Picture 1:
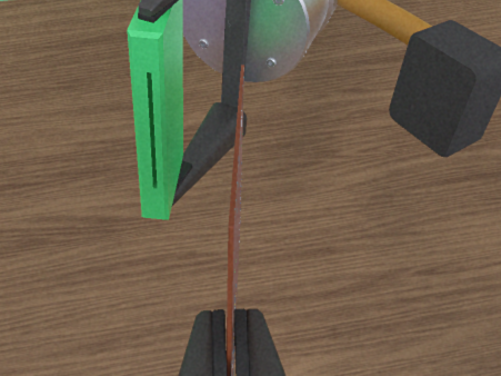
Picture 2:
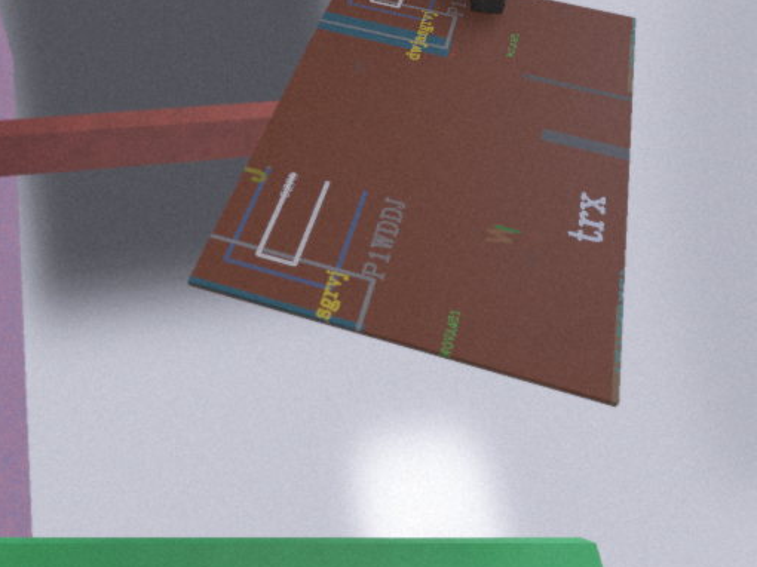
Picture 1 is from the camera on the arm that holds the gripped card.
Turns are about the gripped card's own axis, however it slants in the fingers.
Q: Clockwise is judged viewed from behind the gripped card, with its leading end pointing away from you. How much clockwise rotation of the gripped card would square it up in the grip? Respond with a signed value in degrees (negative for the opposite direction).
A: -2
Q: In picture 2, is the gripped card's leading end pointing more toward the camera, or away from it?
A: Toward
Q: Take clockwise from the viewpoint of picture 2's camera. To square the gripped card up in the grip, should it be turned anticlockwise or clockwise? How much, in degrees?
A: 2° clockwise
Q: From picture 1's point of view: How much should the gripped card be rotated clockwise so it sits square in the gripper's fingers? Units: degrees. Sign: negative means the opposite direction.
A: -2
